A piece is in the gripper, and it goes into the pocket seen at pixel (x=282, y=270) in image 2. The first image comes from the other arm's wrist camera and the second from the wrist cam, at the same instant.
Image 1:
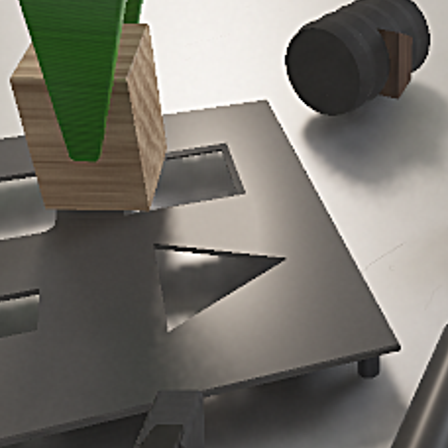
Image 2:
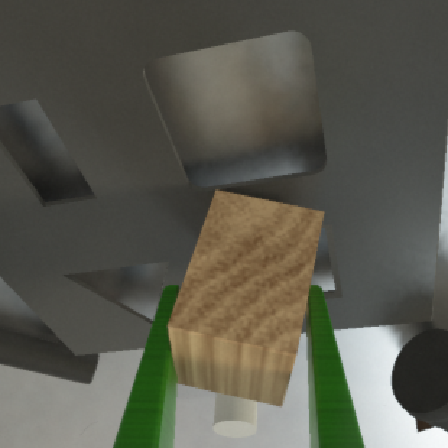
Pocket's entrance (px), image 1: [179, 176]
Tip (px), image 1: [109, 178]
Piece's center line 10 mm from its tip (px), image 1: [103, 150]
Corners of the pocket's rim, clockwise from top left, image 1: [124, 162], [221, 146], [237, 191], [131, 210]
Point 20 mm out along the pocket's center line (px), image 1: [170, 114]
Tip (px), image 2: [265, 236]
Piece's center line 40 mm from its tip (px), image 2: [231, 363]
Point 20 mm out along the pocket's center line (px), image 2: [282, 324]
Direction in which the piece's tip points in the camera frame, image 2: [0.20, -0.82, 0.53]
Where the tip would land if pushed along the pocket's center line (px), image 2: [266, 226]
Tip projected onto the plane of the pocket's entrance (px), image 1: [111, 189]

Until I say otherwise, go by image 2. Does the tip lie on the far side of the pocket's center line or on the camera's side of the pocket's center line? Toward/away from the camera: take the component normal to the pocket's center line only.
Camera's side

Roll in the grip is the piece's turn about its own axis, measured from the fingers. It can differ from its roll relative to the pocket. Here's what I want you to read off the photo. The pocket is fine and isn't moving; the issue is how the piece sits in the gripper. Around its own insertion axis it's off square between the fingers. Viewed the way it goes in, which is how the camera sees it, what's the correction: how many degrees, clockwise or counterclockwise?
4 degrees counterclockwise

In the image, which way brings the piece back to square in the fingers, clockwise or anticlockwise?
anticlockwise

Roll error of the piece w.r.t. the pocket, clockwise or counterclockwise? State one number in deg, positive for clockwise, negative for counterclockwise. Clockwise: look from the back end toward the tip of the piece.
17

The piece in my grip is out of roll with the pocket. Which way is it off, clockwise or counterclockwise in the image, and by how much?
Clockwise, by 17°.

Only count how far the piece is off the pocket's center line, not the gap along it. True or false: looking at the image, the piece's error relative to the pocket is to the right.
False

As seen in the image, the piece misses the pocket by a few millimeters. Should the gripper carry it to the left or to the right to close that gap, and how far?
To the right, 5.0 mm

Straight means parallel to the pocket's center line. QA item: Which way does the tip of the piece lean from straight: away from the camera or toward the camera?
The tip leans 2° toward the camera.

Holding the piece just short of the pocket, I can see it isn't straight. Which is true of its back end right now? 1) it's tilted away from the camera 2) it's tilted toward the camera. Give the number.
1
